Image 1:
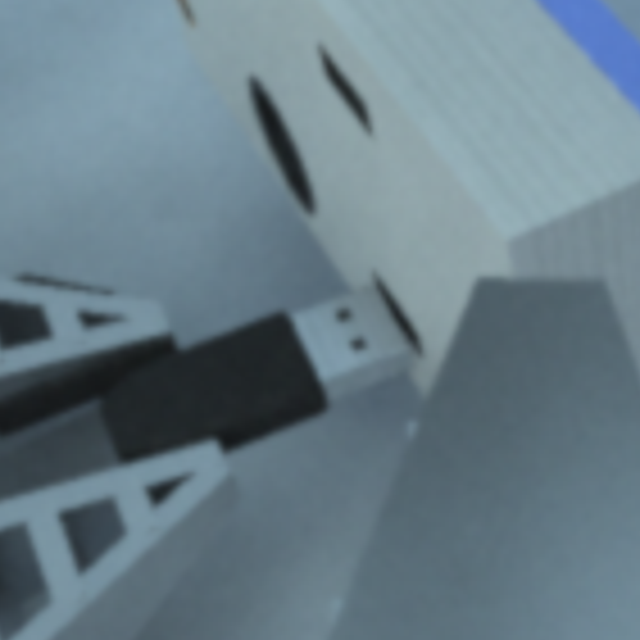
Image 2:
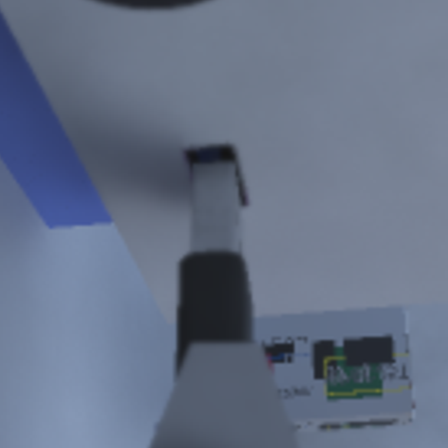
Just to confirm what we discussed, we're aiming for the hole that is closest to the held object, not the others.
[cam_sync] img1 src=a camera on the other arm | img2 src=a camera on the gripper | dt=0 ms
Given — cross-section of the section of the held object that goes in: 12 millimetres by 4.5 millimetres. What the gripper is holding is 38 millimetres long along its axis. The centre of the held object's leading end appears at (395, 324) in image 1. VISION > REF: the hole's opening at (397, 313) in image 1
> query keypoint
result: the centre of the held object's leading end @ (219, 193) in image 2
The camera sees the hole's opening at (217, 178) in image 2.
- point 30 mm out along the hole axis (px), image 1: (179, 413)
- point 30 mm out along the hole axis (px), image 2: (224, 431)
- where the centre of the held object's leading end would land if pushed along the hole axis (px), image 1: (403, 320)
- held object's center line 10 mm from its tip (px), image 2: (218, 268)
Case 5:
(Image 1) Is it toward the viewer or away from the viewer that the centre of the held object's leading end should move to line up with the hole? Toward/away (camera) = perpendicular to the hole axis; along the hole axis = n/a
away
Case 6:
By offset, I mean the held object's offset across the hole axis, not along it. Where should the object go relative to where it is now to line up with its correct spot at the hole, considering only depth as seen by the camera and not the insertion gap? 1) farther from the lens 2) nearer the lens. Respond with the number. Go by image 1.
1
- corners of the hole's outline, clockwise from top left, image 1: (373, 269), (417, 331), (422, 358), (379, 296)
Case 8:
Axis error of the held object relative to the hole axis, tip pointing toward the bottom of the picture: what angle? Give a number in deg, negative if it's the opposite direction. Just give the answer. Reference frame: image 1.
+3
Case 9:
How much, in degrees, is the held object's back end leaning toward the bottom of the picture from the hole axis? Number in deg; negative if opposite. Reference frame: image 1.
-3
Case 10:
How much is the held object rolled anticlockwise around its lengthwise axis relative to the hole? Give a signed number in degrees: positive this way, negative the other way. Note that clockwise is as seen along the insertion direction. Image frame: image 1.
-2
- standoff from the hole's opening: 1.0 mm
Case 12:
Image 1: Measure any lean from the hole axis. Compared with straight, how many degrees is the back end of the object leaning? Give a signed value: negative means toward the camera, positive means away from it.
+4°
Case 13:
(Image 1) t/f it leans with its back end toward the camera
false
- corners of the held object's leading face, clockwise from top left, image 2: (193, 161), (234, 159), (243, 222), (206, 224)
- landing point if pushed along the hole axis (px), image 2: (219, 185)
